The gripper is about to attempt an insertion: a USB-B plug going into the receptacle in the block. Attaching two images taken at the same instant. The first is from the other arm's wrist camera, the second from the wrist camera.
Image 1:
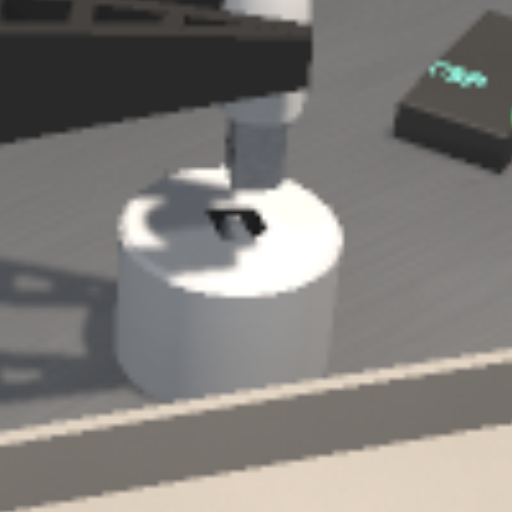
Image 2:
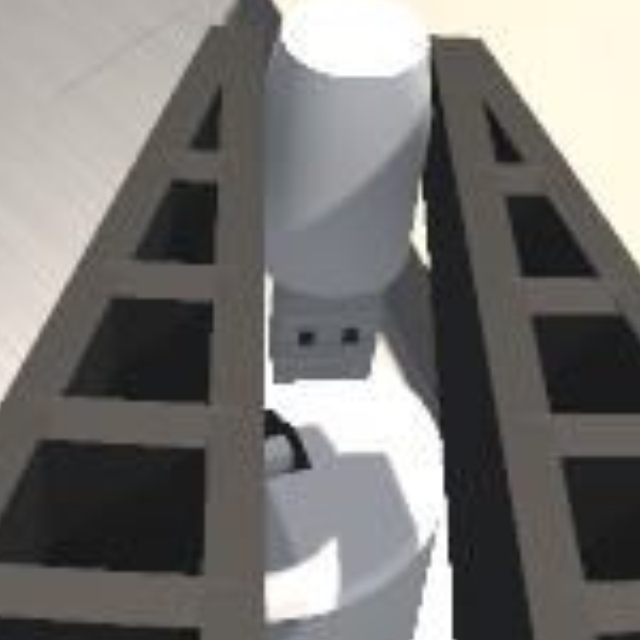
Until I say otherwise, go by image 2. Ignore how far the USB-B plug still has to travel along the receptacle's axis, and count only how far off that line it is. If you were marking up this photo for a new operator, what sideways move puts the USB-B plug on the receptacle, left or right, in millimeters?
Left, 4.6 mm
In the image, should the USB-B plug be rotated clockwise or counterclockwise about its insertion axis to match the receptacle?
counterclockwise
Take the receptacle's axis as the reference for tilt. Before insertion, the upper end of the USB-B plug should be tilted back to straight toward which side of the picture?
Left
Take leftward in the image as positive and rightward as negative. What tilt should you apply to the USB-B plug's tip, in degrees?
-2°
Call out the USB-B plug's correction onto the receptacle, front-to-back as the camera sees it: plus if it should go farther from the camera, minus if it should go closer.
-1.7 mm
